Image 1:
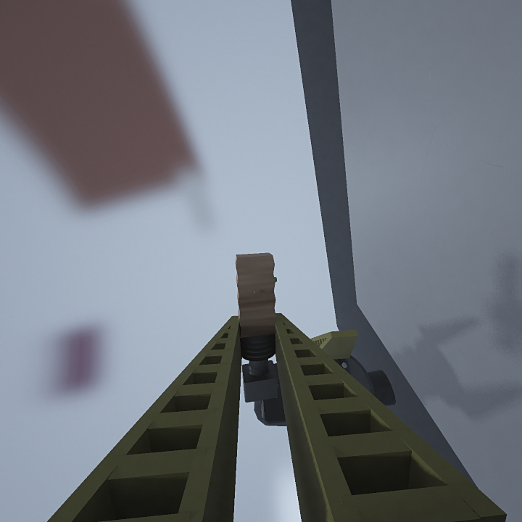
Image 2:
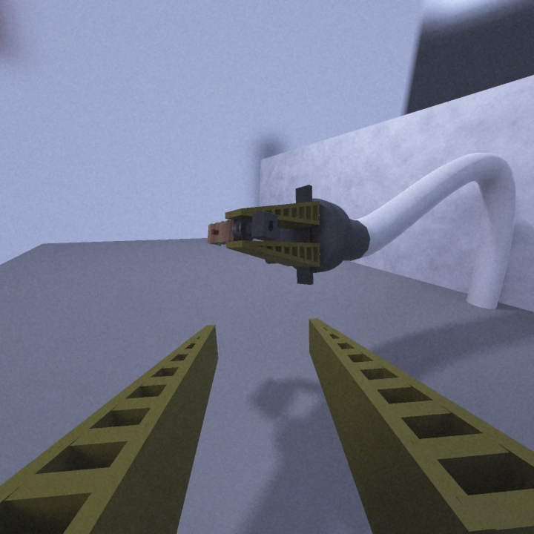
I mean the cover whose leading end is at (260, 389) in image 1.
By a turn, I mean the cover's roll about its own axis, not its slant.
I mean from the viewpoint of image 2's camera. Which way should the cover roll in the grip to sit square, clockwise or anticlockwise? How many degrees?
anticlockwise, 7°
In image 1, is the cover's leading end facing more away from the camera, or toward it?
away
